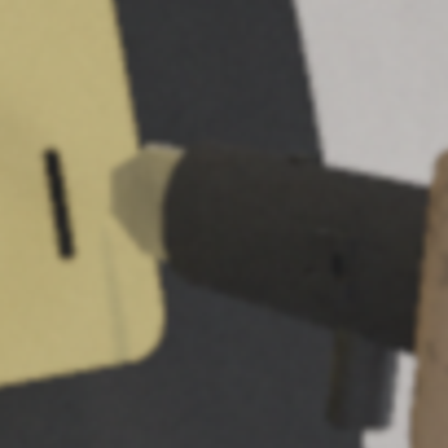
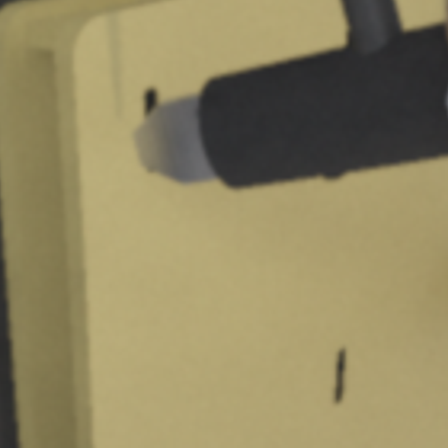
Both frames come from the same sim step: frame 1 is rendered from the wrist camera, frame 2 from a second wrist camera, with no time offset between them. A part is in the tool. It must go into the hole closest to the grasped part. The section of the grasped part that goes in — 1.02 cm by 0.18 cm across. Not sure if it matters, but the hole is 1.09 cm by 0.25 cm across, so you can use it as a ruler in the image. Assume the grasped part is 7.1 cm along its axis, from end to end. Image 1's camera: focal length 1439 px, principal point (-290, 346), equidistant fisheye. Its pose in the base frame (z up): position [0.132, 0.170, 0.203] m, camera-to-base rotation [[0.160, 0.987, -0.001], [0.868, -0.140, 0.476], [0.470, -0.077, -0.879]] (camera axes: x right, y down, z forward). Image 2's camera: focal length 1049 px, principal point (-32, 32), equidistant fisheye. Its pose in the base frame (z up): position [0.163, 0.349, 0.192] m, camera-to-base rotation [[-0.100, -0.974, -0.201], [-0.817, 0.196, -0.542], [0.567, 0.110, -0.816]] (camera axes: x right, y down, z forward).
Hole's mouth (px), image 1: (59, 204)
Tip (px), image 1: (112, 190)
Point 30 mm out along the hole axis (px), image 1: (306, 147)
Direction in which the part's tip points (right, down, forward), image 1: [-0.36, -0.24, 0.90]
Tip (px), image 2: (138, 149)
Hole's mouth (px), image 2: (152, 130)
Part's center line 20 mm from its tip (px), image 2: (276, 123)
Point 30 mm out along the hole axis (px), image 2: (352, 181)
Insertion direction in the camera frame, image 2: [-0.57, -0.11, 0.82]
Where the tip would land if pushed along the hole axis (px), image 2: (123, 145)
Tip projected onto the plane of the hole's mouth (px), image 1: (94, 194)
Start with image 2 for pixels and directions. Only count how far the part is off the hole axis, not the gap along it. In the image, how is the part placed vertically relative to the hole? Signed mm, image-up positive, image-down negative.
-3 mm
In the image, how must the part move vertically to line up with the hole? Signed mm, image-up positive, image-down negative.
+3 mm
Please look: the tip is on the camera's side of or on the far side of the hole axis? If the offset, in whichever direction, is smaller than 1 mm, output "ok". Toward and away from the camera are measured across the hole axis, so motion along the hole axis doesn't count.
Camera's side
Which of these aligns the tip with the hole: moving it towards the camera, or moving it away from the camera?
Away
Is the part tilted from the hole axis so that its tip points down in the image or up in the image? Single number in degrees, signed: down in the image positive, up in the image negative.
19
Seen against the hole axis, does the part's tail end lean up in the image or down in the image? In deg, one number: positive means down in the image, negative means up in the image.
-19
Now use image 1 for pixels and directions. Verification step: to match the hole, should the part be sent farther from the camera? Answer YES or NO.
NO
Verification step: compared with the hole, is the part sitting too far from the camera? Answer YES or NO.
YES
